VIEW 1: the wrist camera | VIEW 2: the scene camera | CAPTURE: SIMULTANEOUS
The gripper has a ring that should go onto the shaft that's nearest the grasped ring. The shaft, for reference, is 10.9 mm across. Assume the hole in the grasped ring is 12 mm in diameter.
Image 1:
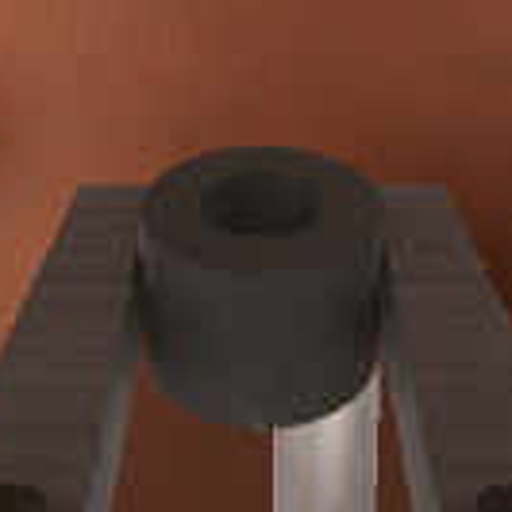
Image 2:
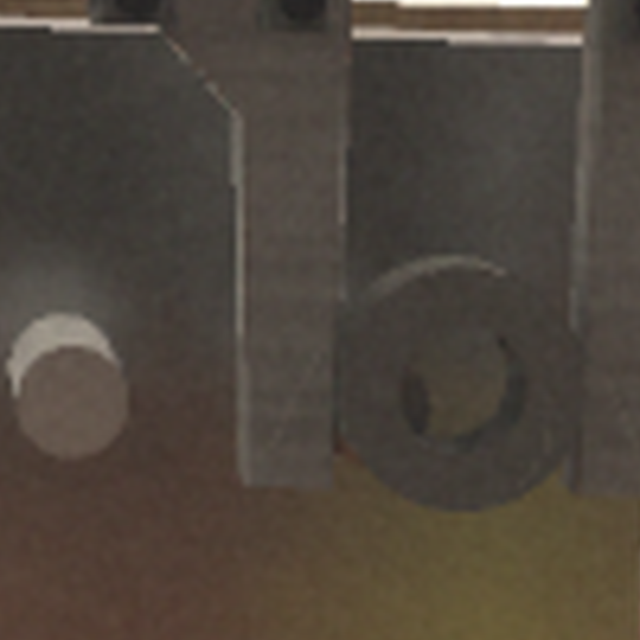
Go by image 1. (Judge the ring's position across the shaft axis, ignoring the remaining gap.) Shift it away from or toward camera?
Away
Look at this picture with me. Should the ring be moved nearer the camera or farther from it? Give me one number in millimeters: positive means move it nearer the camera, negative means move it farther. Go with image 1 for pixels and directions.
-4 mm
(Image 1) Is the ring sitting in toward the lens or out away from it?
in
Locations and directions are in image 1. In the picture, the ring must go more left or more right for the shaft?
More right
